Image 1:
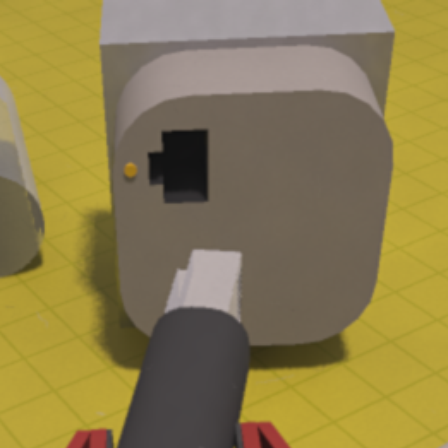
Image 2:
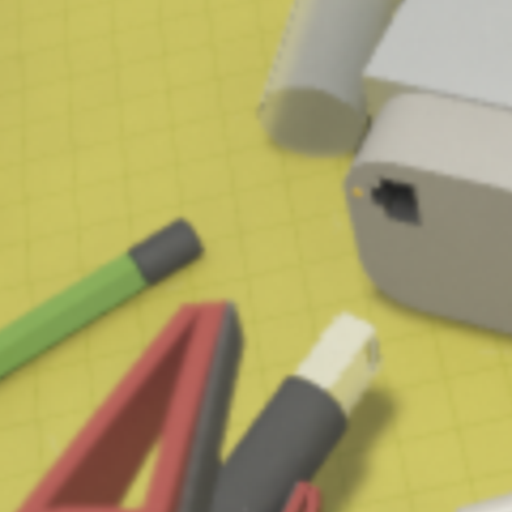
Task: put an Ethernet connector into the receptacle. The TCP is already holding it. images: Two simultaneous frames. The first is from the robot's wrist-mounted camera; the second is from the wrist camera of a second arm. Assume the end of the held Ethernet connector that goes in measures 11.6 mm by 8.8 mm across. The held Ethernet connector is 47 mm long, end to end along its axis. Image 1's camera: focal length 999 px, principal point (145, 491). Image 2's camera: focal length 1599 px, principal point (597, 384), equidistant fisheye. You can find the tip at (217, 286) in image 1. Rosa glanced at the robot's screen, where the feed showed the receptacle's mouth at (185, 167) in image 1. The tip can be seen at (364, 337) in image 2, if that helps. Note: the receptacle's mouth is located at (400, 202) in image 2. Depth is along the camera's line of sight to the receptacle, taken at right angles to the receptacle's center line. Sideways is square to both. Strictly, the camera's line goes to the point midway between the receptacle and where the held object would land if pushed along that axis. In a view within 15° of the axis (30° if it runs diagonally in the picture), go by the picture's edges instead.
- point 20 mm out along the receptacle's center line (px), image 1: (190, 233)
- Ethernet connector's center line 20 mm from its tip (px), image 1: (195, 375)
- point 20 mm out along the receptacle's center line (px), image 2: (359, 286)
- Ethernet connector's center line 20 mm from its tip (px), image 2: (301, 423)
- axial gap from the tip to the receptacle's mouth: 27.4 mm
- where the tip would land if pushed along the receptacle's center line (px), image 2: (420, 219)
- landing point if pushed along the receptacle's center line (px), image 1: (207, 190)
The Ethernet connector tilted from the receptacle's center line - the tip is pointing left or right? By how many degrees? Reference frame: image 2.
10° right
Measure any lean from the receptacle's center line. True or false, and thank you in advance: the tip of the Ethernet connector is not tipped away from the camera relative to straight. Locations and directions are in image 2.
True
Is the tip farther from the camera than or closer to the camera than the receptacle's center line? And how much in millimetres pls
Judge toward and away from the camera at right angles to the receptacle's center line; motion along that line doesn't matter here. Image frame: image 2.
2.5 mm farther
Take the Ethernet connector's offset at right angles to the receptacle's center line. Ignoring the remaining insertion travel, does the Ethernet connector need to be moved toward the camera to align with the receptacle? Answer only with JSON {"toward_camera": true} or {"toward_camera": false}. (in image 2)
{"toward_camera": true}
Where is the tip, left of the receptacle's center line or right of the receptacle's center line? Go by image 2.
right
